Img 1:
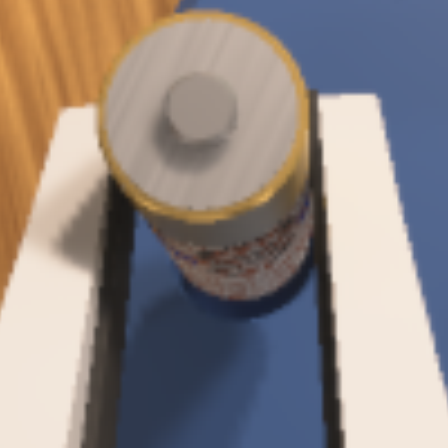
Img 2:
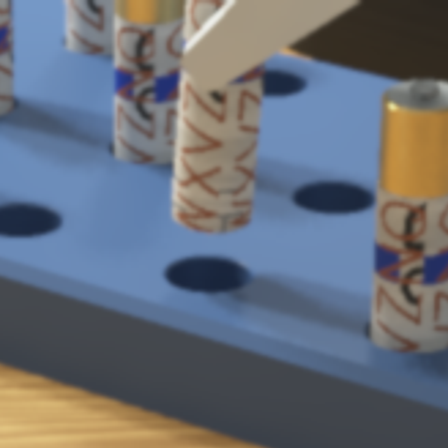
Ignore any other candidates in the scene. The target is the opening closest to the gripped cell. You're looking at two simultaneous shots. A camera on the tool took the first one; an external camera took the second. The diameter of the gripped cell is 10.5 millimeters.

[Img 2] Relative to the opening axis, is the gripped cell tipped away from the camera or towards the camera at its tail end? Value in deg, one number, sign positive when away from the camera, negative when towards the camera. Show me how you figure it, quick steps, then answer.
Lower end at (211, 218)
10 mm back along its center line: (216, 147)
If it were straight, that would be at (212, 146)
The difference has a component of 0.3 px towards the camera
At about 2.97 px/mm, that's 0.3 / 2.97 = 0.1 mm
Its tail end leans asin(0.1 / 10) = 1° that way, so its lower end points away from the camera
Final answer: -1
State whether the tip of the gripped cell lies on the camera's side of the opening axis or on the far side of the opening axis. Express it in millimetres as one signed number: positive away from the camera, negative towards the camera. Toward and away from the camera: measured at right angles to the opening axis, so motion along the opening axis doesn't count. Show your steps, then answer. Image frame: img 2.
Lower end at (211, 218), opening at (209, 273)
Gap along the axis ≈ 7.9 mm
Pushed straight in, it lands at (210, 273)
Its miss has a component of 0.1 px away from the camera
Scale that way ≈ 3.16 px/mm
Offset = 0.1 / 3.16 = 0.0 mm
Final answer: 0.0
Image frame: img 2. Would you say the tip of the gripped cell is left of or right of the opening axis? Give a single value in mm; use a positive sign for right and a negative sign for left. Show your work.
Lower end at (211, 218), opening at (209, 273)
Gap along the axis ≈ 7.9 mm
Pushed straight in, it lands at (210, 273)
Its miss has a component of 1.2 px right
Scale that way ≈ 7.57 px/mm
Offset = 1.2 / 7.57 = 0.2 mm
Final answer: 0.2
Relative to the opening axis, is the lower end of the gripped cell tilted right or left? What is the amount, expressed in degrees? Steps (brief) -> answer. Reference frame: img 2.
Lower end at (211, 218)
10 mm back along its center line: (216, 147)
If it were straight, that would be at (212, 146)
The difference has a component of 4.4 px right
At about 7.74 px/mm, that's 4.4 / 7.74 = 0.6 mm
Its tail end leans asin(0.6 / 10) = 3° that way, so its lower end points left
Final answer: left, 3°
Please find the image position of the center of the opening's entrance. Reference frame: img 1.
(242, 244)
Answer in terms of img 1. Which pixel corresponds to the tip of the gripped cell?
(239, 227)
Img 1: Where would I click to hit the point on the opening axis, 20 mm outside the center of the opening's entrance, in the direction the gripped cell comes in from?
(230, 192)
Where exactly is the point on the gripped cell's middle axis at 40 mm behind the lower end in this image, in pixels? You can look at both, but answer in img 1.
(206, 127)
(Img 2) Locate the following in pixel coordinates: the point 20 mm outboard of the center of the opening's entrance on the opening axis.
(211, 131)
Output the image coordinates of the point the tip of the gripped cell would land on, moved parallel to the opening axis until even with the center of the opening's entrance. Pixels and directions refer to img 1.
(243, 246)
